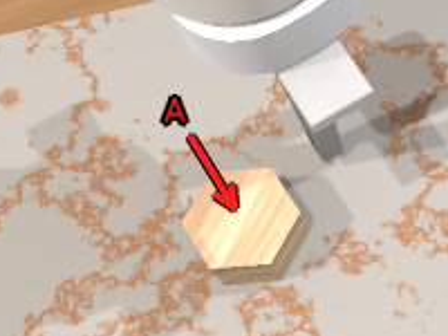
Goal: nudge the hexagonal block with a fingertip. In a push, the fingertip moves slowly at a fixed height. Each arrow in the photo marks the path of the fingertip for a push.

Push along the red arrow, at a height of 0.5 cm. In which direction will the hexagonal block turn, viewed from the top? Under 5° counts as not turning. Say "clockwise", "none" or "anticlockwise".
none
